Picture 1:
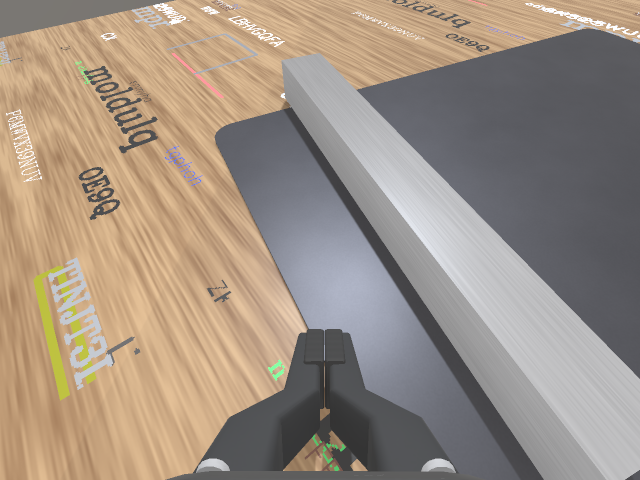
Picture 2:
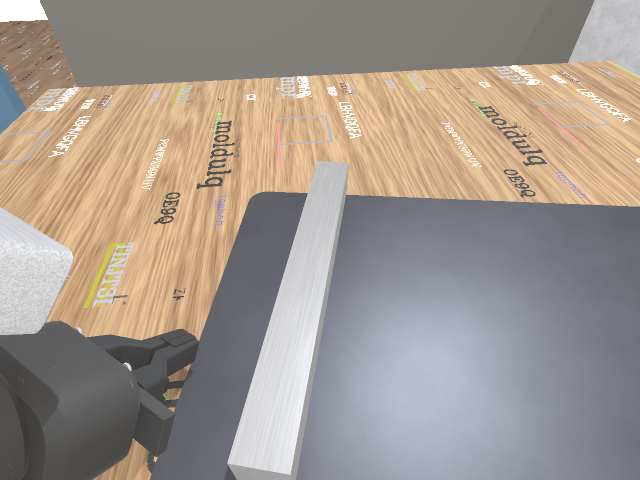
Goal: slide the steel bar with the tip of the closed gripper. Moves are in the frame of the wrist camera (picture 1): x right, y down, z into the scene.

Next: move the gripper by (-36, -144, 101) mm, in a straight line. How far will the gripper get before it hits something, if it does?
All the way

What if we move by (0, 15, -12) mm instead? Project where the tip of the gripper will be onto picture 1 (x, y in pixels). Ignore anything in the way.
(325, 416)

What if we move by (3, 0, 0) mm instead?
(334, 351)
